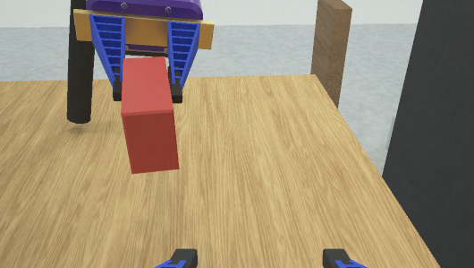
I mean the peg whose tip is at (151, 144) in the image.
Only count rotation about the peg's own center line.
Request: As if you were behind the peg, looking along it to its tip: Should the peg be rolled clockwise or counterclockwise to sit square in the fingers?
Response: counterclockwise

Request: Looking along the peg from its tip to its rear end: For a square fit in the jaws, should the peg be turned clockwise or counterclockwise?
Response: clockwise
